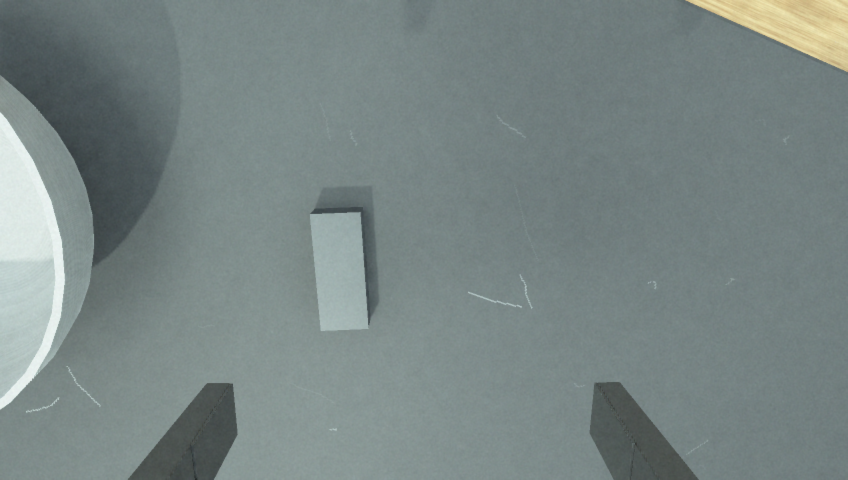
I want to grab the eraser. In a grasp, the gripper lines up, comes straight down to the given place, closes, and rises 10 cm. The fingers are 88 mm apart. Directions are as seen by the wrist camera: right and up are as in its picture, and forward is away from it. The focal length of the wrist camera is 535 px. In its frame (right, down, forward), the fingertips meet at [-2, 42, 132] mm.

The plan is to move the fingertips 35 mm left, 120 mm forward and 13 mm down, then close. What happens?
The fingers miss it, and close on air.
